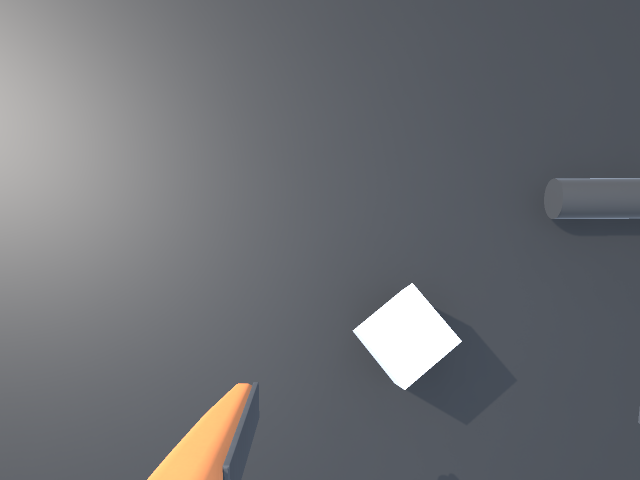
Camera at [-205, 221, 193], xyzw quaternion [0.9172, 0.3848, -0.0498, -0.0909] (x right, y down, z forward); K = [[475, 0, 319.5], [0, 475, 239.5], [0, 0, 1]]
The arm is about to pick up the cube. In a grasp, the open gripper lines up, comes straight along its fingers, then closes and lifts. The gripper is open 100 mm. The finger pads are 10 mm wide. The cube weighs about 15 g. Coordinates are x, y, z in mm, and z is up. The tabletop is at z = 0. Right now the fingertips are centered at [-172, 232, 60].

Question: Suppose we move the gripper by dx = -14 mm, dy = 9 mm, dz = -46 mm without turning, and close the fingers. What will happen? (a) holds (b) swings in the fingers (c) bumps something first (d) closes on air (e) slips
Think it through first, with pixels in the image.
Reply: Open fingertips: [269, 337] and [543, 340]
Their height above the table: 14 mm
Way in: clear.
The fingers overlap it by 14 mm from their tips.
Width at the pads: 35 mm
Once gripped, the pads press on it head-on.
Weight: about 15 g
Center of mass: [403, 335]
The pads can hold that.
Answer: a
